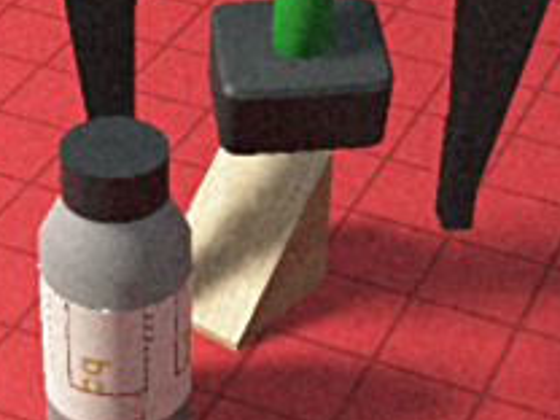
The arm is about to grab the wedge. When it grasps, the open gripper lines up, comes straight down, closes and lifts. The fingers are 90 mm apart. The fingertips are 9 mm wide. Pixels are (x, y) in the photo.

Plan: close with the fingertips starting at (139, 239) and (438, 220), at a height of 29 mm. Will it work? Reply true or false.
false
